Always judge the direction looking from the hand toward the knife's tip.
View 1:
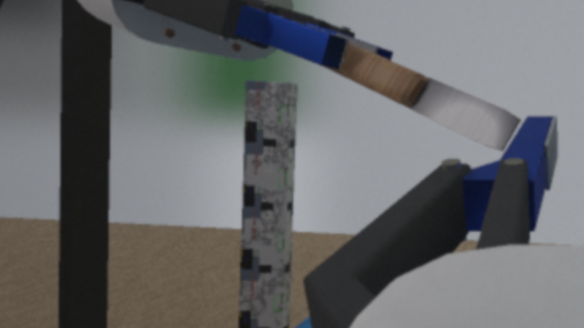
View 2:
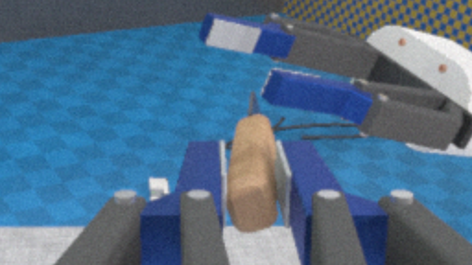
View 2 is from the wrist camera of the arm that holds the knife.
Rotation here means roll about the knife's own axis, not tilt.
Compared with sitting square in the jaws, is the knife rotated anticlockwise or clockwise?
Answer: Anticlockwise

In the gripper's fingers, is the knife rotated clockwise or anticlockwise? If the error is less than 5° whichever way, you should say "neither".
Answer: Anticlockwise

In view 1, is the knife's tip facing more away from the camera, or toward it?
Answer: Toward
